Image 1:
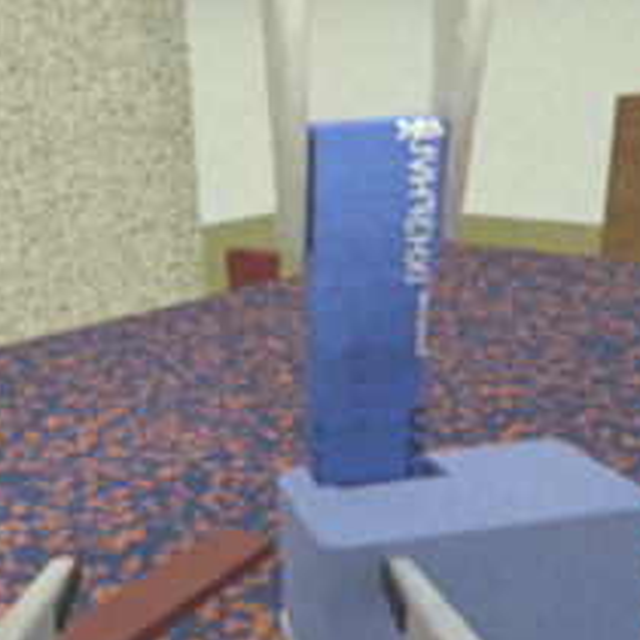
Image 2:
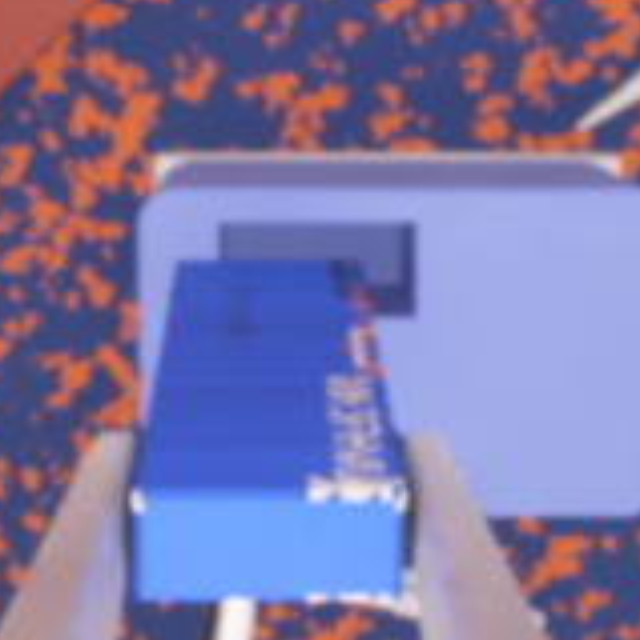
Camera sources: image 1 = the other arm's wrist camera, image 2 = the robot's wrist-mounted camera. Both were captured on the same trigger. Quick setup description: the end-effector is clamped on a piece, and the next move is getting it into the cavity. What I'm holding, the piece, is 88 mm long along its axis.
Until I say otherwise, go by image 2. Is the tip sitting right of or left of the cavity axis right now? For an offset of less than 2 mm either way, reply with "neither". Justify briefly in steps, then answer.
Tip at x=269, y=298, cavity at x=317, y=270
Gap along the axis ≈ 2.6 mm
Pushed straight in, it lands at x=269, y=296
Its miss has a component of 48.2 px left
Scale that way ≈ 6.23 px/mm
Offset = 48.2 / 6.23 = 7.7 mm
So: Left

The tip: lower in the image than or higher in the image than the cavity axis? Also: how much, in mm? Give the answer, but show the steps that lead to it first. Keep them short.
Tip at x=269, y=298, cavity at x=317, y=270
Gap along the axis ≈ 2.6 mm
Pushed straight in, it lands at x=269, y=296
Its miss has a component of 26.1 px down in the image
Scale that way ≈ 6.1 px/mm
Offset = 26.1 / 6.1 = 4.3 mm
So: Lower, 4.3 mm

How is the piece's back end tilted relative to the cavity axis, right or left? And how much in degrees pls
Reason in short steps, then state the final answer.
Tip at x=269, y=298
50 mm back along its center line: x=269, y=415
If it were straight, that would be at x=266, y=368
The difference has a component of 2.6 px right
At about 7.73 px/mm, that's 2.6 / 7.73 = 0.3 mm
Its back end leans asin(0.3 / 50) = 0° that way
So: 0°

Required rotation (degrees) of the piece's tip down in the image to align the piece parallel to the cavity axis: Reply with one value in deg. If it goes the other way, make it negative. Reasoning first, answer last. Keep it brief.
Tip at x=269, y=298
50 mm back along its center line: x=269, y=415
If it were straight, that would be at x=266, y=368
The difference has a component of 47.6 px down in the image
At about 7.49 px/mm, that's 47.6 / 7.49 = 6.4 mm
Its back end leans asin(6.4 / 50) = 7° that way, so its tip points up in the image
So: 7
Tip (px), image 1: x=363, y=472
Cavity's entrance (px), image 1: x=386, y=473
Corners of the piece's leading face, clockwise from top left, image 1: x=308, y=468, x=404, y=457, x=419, y=476, x=318, y=487
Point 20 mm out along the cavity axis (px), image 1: x=384, y=402
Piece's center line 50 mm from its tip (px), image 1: x=367, y=288
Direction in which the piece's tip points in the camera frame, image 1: [0.04, 0.90, 0.44]
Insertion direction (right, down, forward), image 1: [0.07, 0.94, 0.32]
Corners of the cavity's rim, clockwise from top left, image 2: x=219, y=221, x=417, y=221, x=415, y=318, x=219, y=317
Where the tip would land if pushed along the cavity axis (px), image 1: x=363, y=481
